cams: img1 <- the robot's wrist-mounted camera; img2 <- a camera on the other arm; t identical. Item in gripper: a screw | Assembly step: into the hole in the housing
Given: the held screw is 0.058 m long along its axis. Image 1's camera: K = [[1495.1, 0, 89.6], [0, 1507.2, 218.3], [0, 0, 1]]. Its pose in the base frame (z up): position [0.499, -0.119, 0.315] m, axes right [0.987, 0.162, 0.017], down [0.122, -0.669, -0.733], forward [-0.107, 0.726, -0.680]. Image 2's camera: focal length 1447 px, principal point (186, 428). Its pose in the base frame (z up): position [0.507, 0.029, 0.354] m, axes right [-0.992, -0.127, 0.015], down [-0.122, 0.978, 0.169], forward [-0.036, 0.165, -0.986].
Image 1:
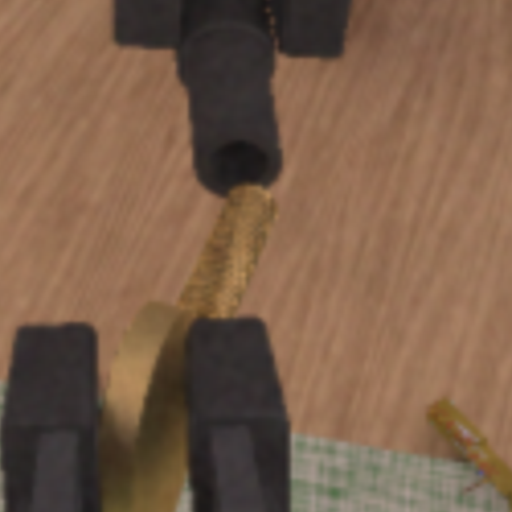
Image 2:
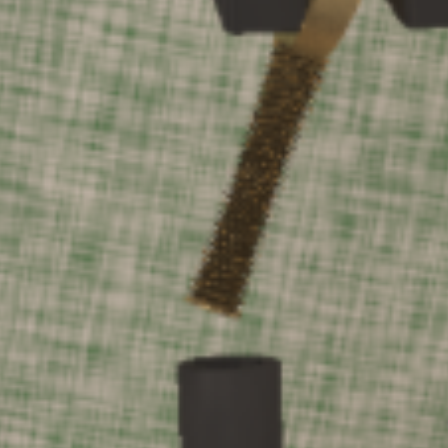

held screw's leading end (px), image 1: (253, 204)
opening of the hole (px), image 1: (238, 164)
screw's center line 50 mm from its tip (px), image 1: (138, 457)
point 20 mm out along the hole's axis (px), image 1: (249, 256)
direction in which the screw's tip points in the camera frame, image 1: [0.36, -0.62, 0.70]
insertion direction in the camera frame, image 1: [0.00, -0.66, 0.75]
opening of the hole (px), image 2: (228, 362)
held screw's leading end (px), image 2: (211, 309)
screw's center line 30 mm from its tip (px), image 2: (290, 82)
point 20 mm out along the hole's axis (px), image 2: (223, 204)
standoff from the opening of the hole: 6.7 mm
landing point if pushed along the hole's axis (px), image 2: (213, 360)
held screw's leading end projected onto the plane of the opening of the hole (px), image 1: (249, 175)
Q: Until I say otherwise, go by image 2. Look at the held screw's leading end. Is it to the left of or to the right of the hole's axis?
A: left
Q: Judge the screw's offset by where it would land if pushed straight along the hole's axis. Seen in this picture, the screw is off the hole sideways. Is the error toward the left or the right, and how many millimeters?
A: Toward the left, 2.0 mm
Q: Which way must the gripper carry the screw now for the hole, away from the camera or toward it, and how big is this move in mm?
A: Toward the camera, 2.0 mm.
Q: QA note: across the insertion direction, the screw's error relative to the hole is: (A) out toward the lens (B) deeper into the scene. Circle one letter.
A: B
